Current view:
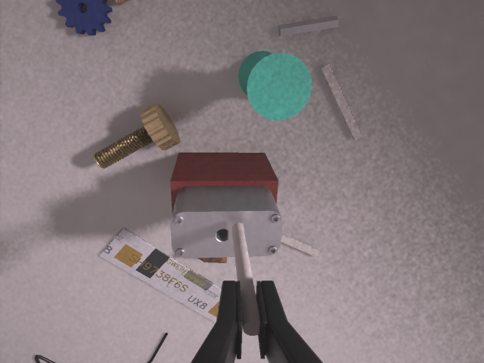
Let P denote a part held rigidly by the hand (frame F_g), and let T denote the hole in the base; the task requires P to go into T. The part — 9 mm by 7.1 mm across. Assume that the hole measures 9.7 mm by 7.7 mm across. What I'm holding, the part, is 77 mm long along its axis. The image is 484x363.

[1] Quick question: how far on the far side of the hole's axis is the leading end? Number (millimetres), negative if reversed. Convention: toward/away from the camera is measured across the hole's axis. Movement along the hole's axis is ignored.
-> -9
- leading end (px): (238, 228)
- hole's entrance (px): (223, 235)
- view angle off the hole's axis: 33°
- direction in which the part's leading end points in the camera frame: [-0.09, -0.39, 0.91]
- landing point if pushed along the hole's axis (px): (237, 222)
